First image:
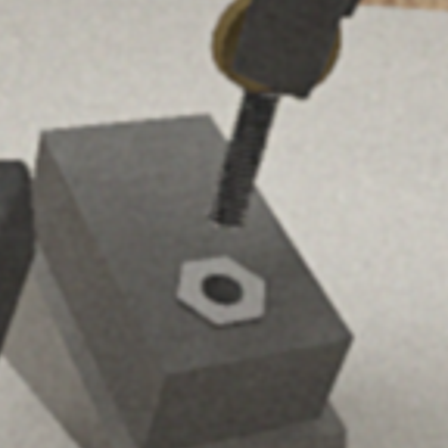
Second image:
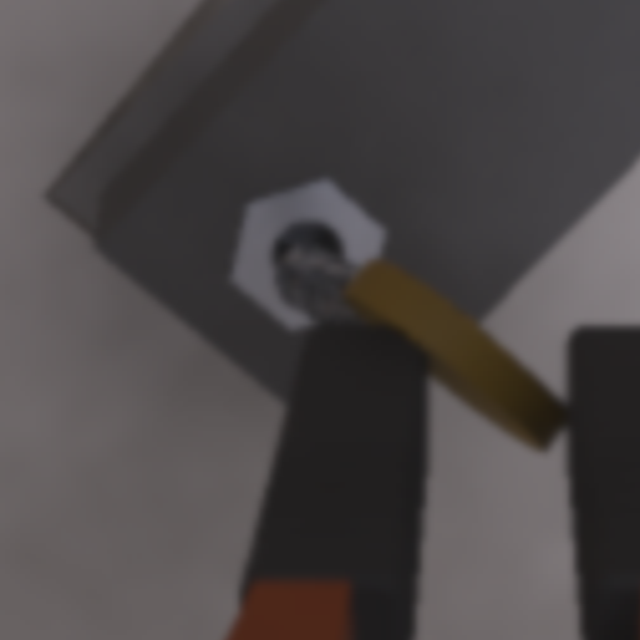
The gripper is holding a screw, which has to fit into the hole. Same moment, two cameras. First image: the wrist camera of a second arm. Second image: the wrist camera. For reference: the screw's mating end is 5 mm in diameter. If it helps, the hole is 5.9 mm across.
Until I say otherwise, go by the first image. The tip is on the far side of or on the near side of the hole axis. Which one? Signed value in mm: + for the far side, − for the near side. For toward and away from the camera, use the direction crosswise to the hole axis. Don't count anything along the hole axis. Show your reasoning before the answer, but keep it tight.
The first image: tip at [224, 222], hole at [222, 289]
The second image: tip at [303, 276], hole at [308, 255]
Let g be the gap along the axis, d the offset away from the first image's camera, and s the offset to the right in the first image
s ≈ -2.3 mm
In the first image it looks 8.0 mm out along the axis: 0.73 g + 0.68 d + 0.01 s = 8.0
In the second image it looks -0.7 mm across the axis (right is positive): 1.0 d - 0.05 s = -0.7
Solving: g = 11.7 mm, d = -0.8 mm
Final answer: -0.8

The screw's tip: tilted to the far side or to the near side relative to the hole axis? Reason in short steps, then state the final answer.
If it were straight, the screw would be seen about 50° from end-on
It's seen about 70° from end-on
Its back end leans 70 - 50 = 20° to the far side, so its tip points to the near side
Final answer: Near side
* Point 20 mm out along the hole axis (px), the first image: [258, 173]
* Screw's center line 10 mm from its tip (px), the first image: [246, 148]
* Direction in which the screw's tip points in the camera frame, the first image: [-0.28, 0.91, 0.31]
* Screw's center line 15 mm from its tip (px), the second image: [396, 324]
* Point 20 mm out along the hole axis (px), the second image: [330, 341]
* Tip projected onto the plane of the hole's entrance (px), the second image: [292, 230]
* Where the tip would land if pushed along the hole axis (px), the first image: [204, 288]
